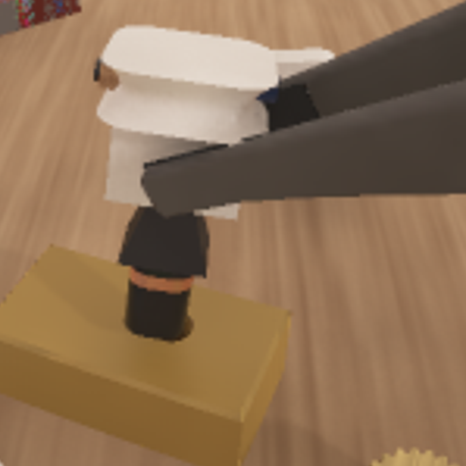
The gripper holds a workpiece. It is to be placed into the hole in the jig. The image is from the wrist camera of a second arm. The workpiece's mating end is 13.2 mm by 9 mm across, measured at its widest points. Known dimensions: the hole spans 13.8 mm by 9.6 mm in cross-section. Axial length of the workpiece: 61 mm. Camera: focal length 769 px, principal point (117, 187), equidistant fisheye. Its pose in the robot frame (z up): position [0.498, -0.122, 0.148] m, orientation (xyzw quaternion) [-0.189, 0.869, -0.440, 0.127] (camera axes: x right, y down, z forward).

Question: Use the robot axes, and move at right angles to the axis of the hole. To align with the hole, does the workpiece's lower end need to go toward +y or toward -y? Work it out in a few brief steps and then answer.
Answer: Move to the right ≈ 2.0 mm, along [-0.91, -0.42, 0.00]
Move further from the camera ≈ 5.7 mm, along [0.42, -0.91, 0.00]
y: 2.0 × -0.42 + 5.7 × -0.91 = -6.0 mm
Final answer: -y
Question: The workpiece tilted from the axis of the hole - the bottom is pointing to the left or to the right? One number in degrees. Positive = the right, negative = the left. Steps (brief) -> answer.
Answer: Bottom at (153, 326)
50 mm back along its center line: (184, 113)
If it were straight, that would be at (147, 128)
The difference has a component of 38.6 px to the right
At about 5.52 px/mm, that's 38.6 / 5.52 = 7.0 mm
Its upper end leans asin(7.0 / 50) = 8° that way, so its bottom points to the left
Final answer: -8
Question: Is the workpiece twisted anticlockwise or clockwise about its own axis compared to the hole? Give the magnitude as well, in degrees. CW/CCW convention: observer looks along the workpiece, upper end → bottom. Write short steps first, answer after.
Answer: Across its bottom, its midline runs from (125, 321) to (182, 330)
Matched to the hole, that would run from (128, 316) to (180, 335)
So it's rolled about 18° anticlockwise
Final answer: 18° anticlockwise
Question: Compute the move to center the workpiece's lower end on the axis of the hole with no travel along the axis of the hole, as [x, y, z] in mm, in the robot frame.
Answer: [0.6, -6.0, 0.0]
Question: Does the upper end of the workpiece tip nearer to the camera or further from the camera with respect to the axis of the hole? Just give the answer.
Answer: further
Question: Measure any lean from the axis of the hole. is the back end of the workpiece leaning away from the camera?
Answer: yes
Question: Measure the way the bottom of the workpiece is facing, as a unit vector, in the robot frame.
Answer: [0.07, 0.17, -0.98]
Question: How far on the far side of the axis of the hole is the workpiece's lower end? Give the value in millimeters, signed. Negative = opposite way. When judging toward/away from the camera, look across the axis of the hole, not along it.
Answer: -5.7
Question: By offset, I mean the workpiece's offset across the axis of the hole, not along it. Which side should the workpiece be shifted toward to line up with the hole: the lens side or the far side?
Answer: the far side
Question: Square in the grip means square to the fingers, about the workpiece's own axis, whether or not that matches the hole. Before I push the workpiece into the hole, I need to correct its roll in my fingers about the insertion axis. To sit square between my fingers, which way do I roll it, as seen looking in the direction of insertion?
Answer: Clockwise
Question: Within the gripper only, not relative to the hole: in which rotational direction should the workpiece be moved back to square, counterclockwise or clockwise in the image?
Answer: Clockwise
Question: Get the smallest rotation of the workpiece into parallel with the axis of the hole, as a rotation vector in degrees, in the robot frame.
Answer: [-10, 4, 0]
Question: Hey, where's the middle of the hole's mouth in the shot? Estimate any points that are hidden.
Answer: (162, 323)
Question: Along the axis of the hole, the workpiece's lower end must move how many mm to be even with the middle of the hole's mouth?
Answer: 5.1 mm
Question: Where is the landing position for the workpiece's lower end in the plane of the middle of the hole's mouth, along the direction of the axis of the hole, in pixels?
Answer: (154, 341)
